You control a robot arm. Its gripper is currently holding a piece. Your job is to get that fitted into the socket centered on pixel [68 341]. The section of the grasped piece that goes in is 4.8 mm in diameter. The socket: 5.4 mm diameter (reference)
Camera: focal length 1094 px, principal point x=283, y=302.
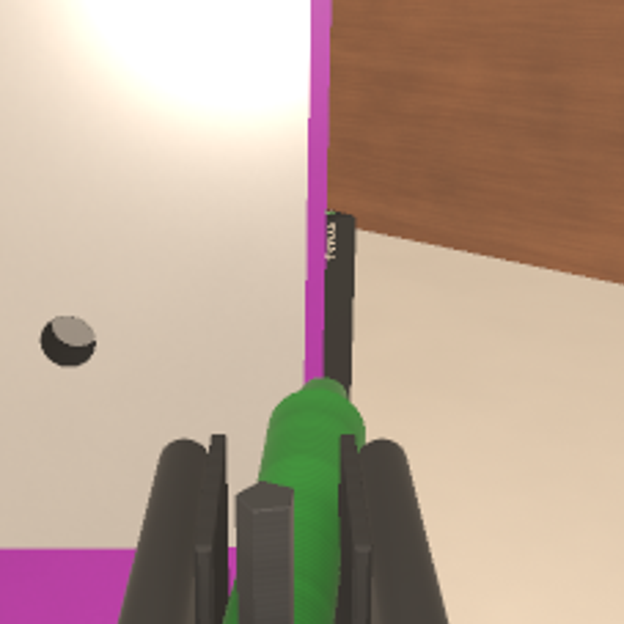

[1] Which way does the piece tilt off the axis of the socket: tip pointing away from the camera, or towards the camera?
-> Towards
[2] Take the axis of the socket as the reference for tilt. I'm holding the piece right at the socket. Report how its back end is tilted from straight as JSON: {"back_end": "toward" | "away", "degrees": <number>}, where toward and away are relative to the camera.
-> {"back_end": "away", "degrees": 5}
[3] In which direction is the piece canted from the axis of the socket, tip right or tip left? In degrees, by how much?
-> 8° right
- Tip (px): x=323, y=399
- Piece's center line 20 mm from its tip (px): x=301, y=511
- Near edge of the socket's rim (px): x=70, y=317
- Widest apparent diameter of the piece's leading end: 50 px
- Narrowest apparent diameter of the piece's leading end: 44 px
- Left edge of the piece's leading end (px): x=298, y=394
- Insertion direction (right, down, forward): [-0.03, -0.31, 0.95]
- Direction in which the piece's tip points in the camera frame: [0.12, -0.36, 0.92]
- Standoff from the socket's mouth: 10.1 mm
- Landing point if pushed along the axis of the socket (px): x=316, y=361
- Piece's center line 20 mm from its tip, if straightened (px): x=340, y=499
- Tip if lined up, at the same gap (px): x=51, y=378
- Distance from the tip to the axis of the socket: 25.7 mm
